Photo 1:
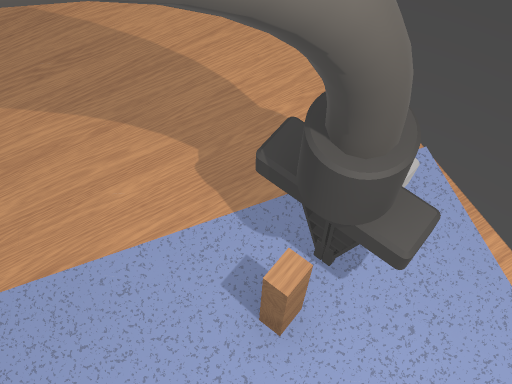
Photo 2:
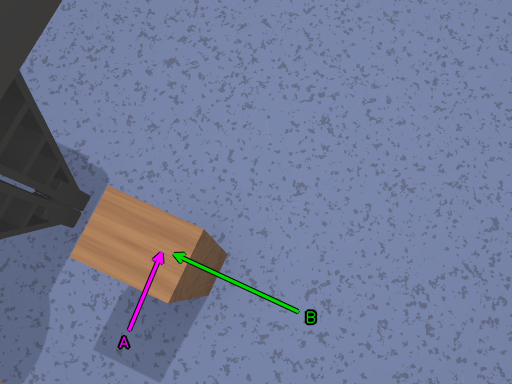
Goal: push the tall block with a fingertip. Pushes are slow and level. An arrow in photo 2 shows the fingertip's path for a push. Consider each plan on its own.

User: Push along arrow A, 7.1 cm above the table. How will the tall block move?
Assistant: It starts to tip over.

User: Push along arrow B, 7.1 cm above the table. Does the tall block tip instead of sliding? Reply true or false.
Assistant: true
